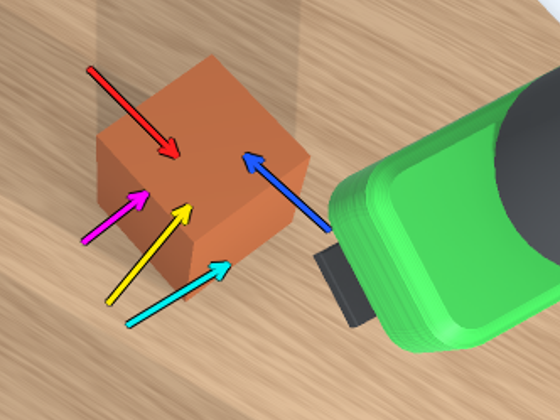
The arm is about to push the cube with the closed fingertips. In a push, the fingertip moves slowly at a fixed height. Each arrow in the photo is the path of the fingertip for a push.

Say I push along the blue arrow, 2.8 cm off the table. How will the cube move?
It slides, and turns counterclockwise by about 30° (seen from above).
